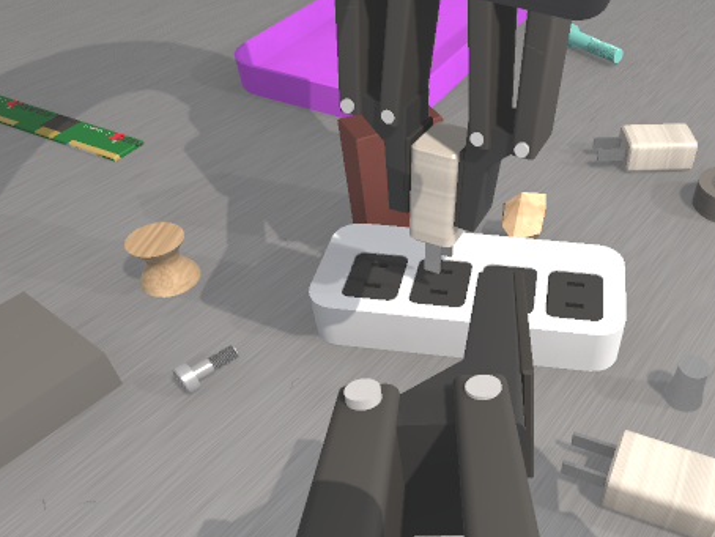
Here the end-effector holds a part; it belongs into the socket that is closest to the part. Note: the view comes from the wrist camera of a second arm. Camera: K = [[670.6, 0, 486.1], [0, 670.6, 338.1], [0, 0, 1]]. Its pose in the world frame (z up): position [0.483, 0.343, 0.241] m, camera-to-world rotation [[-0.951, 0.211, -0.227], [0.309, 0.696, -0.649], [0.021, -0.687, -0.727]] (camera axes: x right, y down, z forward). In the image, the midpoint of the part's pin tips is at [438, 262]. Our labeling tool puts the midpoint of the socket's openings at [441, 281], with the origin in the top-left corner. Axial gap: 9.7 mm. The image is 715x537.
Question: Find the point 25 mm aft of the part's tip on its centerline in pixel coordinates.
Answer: [442, 208]
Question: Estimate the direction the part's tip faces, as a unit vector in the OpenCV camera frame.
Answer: [-0.10, 0.75, 0.66]
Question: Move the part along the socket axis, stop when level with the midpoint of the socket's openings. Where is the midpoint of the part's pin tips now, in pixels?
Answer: [439, 281]
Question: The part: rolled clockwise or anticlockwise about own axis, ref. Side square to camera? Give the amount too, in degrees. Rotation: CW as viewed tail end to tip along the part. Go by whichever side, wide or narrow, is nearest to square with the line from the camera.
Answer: 20 degrees clockwise
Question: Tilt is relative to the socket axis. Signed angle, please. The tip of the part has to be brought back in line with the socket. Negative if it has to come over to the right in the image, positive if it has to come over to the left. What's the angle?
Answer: -5°
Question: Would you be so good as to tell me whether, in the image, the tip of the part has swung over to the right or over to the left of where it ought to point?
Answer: It has swung 5° over to the left.
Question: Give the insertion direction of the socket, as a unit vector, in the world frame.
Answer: [0.00, 0.00, -1.00]
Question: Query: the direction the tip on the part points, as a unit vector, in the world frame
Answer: [0.10, 0.06, -0.99]
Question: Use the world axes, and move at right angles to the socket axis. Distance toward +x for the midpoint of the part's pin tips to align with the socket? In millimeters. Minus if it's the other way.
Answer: -0.7
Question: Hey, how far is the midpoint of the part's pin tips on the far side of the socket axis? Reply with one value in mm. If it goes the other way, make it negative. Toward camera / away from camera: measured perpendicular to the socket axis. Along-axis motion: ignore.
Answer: 0.4
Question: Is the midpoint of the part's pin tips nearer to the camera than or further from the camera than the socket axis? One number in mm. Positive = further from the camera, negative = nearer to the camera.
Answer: 0.4
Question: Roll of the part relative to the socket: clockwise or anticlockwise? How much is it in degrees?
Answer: 13 degrees clockwise
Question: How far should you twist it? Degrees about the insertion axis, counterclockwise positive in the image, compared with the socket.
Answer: +13
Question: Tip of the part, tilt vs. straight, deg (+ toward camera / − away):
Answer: 5°
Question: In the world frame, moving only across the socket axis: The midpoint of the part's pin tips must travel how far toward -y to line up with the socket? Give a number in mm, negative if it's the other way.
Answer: -0.5
